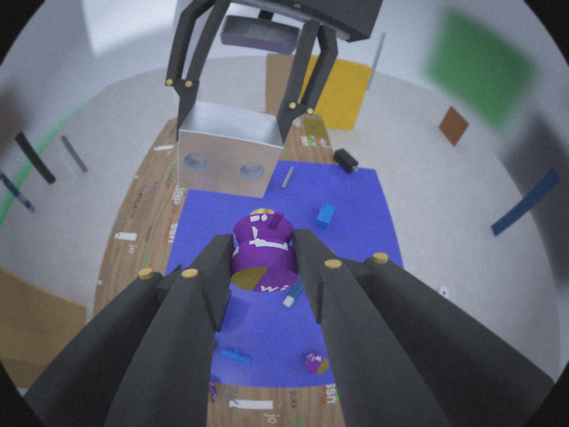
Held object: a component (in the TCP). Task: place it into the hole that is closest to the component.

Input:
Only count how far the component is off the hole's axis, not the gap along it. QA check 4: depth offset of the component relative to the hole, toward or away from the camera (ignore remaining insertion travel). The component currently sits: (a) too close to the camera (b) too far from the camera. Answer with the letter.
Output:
a
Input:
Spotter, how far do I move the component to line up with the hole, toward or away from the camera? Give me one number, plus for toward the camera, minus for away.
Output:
-7.1 mm
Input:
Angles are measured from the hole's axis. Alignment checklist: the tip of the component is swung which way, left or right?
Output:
right
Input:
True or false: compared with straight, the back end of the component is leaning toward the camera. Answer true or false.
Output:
true
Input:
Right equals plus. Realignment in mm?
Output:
-4.9 mm
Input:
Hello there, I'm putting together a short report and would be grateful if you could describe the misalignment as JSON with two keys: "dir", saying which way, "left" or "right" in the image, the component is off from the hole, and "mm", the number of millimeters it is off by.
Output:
{"dir": "right", "mm": 4.9}
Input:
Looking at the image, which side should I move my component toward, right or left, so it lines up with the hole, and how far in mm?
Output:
Left, 4.9 mm
